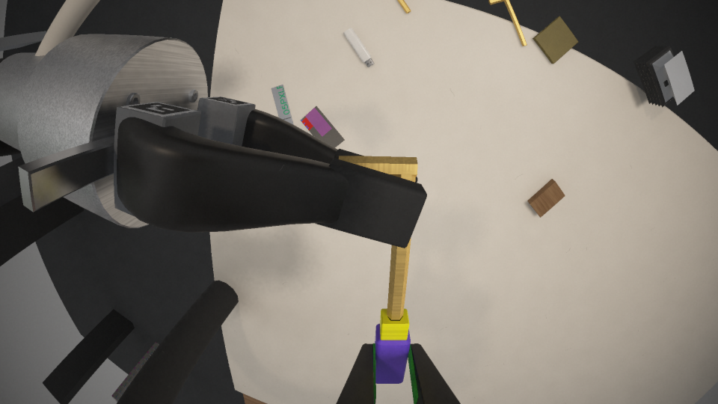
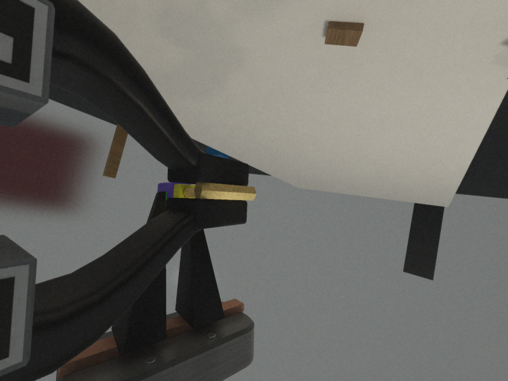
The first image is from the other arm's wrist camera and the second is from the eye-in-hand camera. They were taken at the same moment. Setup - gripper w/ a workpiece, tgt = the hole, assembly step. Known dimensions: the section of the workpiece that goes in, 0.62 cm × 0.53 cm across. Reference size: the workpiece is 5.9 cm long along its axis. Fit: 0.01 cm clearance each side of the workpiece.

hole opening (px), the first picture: (394, 316)
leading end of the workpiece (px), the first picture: (394, 315)
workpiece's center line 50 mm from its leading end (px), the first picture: (404, 186)
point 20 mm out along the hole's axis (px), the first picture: (399, 272)
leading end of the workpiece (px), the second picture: (187, 192)
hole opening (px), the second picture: (187, 192)
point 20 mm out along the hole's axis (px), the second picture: (203, 192)
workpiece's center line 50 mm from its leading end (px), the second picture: (236, 193)
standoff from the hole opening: 0.2 mm
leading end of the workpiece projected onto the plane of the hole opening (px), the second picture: (187, 192)
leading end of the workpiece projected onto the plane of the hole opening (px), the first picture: (394, 316)
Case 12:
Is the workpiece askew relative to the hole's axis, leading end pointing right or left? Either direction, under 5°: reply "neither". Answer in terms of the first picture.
neither
